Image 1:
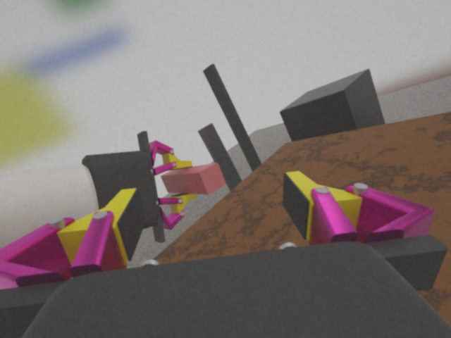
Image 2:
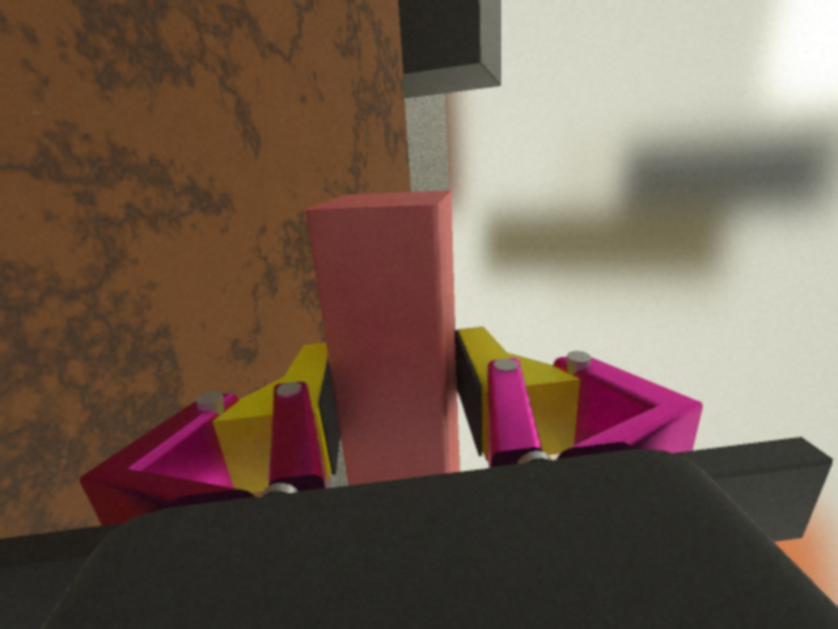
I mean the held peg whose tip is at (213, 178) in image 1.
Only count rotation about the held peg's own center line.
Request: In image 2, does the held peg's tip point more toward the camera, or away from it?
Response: Away
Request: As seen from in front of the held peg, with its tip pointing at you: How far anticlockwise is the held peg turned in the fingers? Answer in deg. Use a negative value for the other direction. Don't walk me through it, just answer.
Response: 15.6
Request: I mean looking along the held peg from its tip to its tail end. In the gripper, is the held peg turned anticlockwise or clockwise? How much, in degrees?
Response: Anticlockwise, 15.6°
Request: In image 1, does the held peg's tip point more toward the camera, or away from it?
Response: Toward
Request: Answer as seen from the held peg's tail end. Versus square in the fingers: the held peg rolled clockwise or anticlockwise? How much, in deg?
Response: Clockwise, 15.6°
